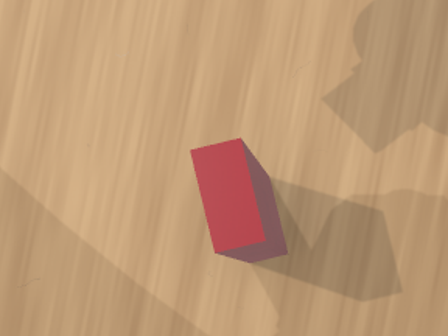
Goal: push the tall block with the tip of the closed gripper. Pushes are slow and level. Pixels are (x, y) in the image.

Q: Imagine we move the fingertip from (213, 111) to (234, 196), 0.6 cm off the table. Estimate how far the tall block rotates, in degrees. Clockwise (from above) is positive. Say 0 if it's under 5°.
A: -14
